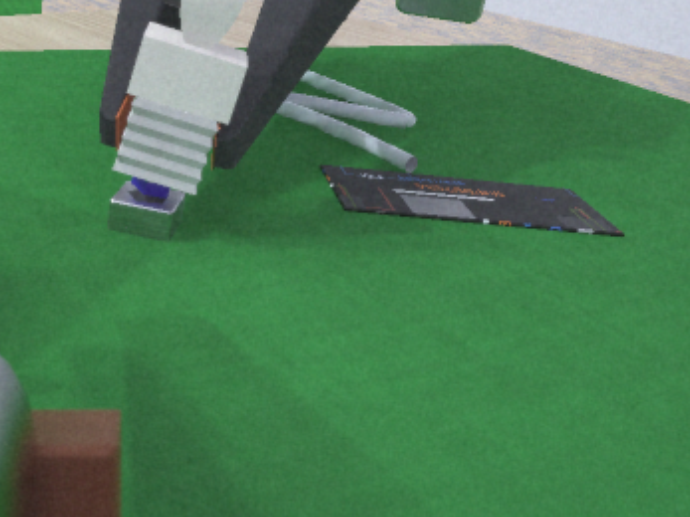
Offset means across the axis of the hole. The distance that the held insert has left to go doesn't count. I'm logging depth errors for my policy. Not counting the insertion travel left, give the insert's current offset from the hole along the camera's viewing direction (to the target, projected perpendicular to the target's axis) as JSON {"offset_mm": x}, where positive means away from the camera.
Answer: {"offset_mm": 2}
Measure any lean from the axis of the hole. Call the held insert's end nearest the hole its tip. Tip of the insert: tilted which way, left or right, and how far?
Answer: 10° to the left
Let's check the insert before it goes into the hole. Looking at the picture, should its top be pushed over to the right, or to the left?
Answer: Left
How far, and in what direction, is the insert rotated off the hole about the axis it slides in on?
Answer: 10 degrees counterclockwise
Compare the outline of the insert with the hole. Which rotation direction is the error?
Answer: Counterclockwise
